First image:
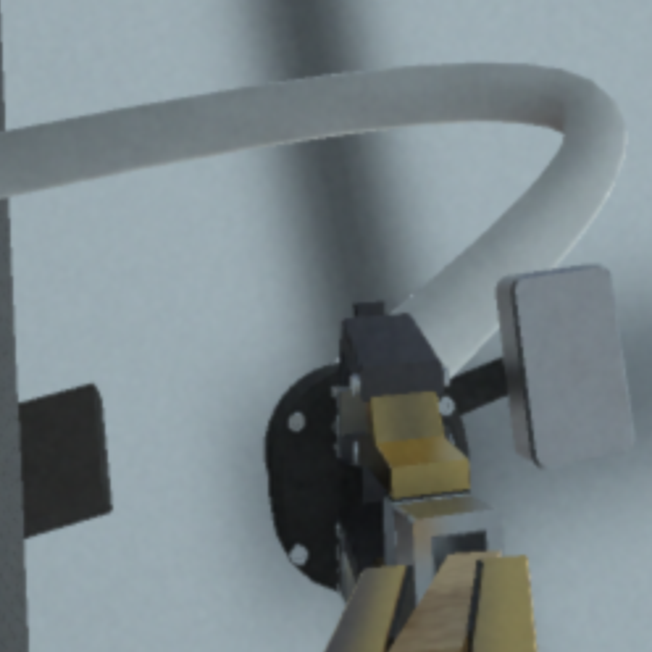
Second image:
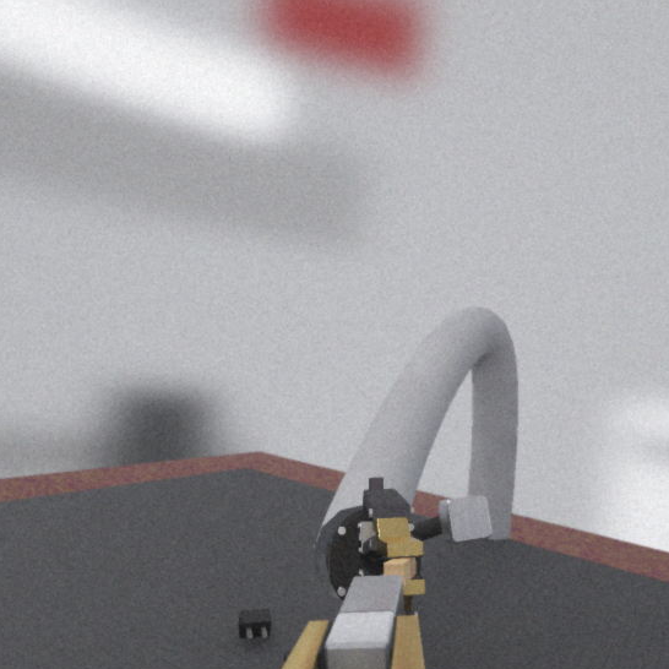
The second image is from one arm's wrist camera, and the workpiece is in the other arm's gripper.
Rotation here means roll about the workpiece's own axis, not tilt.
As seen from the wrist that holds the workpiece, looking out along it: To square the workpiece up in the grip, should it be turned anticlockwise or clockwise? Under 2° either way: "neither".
neither
